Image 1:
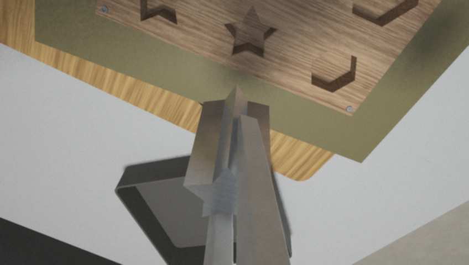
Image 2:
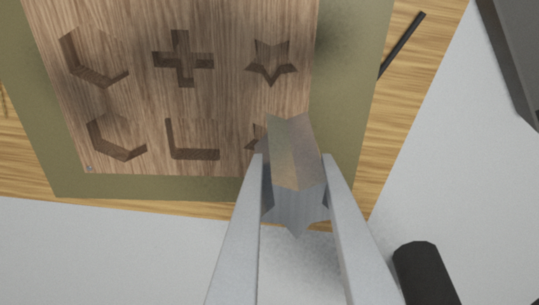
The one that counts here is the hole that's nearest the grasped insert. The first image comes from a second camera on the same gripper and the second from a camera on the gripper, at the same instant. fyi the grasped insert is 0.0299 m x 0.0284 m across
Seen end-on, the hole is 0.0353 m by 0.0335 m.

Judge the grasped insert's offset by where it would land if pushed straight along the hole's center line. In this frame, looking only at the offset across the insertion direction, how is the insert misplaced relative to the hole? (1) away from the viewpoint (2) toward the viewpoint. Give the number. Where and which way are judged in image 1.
1
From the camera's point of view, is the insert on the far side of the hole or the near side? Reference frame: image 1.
The far side
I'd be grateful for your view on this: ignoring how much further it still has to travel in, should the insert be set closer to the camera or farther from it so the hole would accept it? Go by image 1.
closer
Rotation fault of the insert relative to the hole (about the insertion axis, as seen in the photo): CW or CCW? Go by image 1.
CCW
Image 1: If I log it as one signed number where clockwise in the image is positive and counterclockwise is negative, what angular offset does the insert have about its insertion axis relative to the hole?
-2°
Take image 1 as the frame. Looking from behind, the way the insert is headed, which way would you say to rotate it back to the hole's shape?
Clockwise.
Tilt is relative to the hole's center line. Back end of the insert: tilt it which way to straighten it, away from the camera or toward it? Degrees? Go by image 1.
Toward the camera, 4°
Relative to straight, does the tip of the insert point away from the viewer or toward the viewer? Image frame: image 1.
toward
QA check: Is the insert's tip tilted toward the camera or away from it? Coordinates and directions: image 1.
The tip is tilted 4° toward the camera.
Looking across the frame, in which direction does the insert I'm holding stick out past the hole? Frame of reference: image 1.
To the left.
